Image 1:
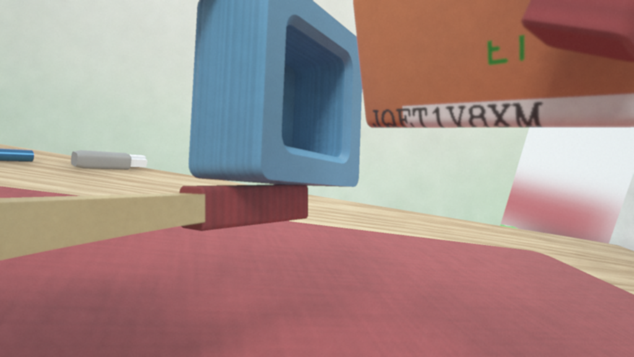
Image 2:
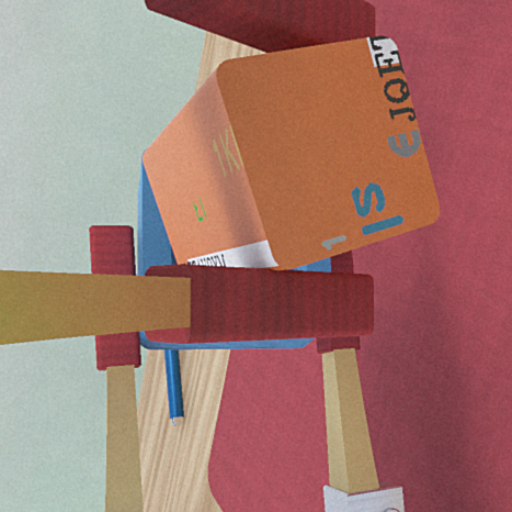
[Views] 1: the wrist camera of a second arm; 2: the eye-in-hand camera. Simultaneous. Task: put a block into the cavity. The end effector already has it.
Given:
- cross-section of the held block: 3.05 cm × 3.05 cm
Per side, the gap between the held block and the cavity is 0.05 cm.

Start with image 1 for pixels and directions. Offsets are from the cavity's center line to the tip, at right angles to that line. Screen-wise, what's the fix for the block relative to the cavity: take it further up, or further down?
Take it further down on the screen.
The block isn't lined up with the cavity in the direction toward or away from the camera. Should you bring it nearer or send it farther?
Nearer
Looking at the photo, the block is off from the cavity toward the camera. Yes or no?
No
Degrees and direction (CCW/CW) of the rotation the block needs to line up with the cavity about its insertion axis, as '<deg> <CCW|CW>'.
20 CW
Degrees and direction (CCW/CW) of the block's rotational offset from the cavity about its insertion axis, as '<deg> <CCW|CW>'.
20 CCW
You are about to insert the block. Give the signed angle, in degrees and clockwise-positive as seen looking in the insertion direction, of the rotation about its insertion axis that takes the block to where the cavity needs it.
+20°
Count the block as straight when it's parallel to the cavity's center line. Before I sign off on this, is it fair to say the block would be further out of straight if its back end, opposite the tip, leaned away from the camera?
No
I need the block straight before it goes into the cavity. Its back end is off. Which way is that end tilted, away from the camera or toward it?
Toward the camera.
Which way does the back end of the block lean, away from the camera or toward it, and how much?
Toward the camera, 17 degrees.
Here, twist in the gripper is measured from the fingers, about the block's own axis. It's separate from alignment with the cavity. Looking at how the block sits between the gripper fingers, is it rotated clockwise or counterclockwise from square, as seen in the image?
Counterclockwise
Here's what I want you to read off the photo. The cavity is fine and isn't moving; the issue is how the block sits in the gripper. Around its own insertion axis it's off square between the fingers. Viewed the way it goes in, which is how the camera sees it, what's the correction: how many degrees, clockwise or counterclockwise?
19 degrees clockwise
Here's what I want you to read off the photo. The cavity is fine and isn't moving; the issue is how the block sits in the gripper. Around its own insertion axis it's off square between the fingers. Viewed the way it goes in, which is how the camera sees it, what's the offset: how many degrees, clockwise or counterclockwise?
19 degrees counterclockwise
